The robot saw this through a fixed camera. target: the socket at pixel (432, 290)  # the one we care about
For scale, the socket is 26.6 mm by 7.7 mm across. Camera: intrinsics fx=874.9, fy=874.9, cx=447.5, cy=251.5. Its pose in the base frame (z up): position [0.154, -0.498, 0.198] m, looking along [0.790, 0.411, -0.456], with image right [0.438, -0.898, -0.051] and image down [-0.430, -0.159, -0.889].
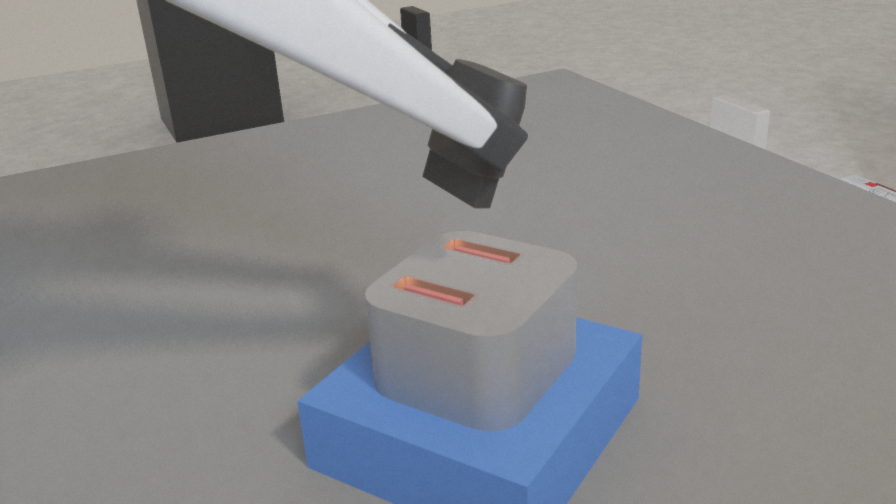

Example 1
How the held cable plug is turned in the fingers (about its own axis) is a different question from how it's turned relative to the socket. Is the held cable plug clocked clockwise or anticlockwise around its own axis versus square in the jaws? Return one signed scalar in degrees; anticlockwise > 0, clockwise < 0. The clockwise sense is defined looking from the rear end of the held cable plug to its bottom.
+19

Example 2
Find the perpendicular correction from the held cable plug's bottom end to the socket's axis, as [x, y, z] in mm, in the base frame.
[-13.8, 2.7, 0.0]

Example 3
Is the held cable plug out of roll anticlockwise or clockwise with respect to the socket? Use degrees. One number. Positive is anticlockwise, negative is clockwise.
-18

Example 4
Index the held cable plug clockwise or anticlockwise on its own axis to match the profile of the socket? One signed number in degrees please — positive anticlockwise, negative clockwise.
+18

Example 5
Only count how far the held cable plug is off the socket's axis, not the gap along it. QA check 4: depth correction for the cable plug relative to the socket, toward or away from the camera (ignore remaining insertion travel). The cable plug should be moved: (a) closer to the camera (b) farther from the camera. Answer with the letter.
a

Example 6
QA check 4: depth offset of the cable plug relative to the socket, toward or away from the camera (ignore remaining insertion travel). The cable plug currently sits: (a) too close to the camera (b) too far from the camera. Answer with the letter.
b

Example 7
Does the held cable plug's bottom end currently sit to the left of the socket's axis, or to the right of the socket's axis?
right

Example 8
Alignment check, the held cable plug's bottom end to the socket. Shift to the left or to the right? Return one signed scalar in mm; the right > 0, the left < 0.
-9

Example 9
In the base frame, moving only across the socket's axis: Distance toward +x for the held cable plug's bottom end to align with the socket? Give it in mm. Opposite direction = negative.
-14

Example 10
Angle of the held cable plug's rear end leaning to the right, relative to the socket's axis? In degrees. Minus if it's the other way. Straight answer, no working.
+19

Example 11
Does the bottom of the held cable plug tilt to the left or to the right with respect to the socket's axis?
left

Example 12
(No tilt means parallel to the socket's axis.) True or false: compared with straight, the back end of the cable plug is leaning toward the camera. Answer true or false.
false

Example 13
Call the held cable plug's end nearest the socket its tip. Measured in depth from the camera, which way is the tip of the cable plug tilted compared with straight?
Toward the camera

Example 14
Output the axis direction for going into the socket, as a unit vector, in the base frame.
[0.00, 0.00, -1.00]
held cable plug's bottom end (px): (455, 192)
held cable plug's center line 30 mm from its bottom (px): (482, 99)
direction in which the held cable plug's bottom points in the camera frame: [-0.27, 0.91, 0.33]
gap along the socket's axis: 28 mm
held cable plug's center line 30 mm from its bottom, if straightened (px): (450, 98)
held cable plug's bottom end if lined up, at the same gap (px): (427, 208)
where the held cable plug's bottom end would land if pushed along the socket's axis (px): (459, 272)
